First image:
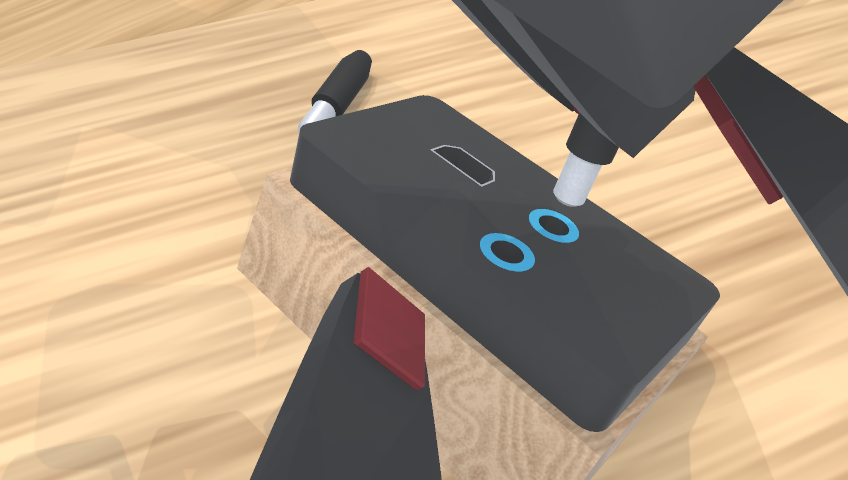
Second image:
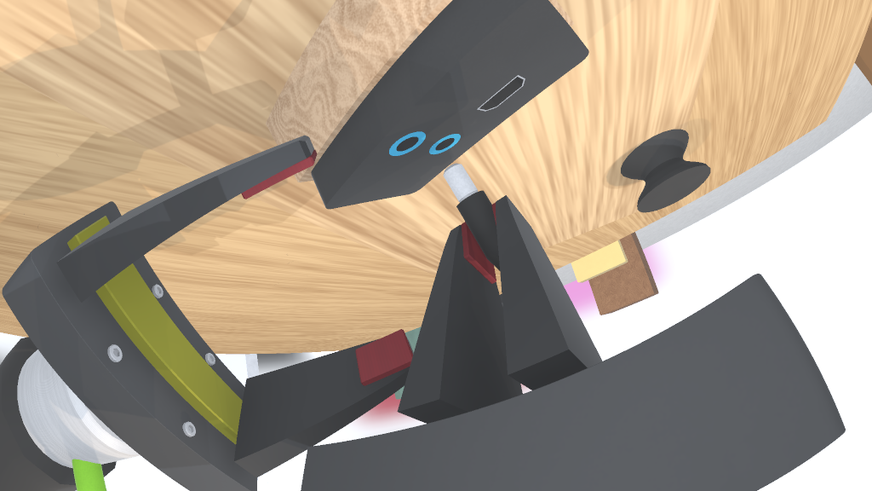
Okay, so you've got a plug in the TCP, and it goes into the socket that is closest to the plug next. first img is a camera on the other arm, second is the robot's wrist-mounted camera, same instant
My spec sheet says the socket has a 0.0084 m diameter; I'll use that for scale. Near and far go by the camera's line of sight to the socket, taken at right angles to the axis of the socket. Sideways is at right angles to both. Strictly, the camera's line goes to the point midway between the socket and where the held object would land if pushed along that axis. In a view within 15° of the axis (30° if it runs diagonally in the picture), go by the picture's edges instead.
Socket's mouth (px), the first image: (553, 225)
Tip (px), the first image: (567, 199)
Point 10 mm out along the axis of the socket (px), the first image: (569, 194)
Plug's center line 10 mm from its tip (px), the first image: (582, 165)
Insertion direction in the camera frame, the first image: [-0.28, 0.76, 0.58]
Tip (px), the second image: (451, 167)
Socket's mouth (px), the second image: (445, 144)
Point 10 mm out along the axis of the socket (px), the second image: (457, 165)
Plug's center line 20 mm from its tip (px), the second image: (478, 212)
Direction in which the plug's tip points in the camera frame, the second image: [-0.49, -0.86, 0.12]
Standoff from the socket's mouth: 10.1 mm
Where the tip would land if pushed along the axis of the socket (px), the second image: (438, 146)
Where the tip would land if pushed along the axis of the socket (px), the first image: (551, 231)
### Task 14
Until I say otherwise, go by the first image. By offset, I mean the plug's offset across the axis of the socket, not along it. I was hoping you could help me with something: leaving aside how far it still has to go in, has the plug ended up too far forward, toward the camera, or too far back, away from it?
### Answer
forward
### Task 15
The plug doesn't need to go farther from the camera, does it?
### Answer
Yes, it does.
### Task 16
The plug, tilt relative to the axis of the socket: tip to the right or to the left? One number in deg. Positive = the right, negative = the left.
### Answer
2
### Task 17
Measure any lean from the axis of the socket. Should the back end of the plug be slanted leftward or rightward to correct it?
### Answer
It should be slanted rightward.
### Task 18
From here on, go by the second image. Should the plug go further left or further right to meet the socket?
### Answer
right
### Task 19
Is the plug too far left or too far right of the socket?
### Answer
left
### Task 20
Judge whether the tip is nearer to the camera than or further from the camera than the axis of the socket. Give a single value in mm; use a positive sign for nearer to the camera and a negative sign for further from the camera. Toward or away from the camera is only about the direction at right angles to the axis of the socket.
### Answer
2.0
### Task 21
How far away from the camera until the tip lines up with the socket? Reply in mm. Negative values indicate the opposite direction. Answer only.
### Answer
2.0
